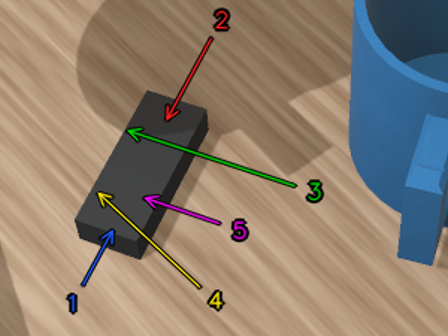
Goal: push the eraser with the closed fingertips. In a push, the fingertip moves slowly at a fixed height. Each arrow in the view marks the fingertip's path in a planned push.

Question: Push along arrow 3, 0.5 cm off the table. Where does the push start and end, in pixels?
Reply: From (294, 185) to (128, 130)

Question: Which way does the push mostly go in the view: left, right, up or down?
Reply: left

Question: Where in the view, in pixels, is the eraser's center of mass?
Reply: (143, 173)

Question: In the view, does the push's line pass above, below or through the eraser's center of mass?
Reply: Above it

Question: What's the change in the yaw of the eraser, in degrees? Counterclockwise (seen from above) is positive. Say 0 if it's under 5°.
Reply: 52
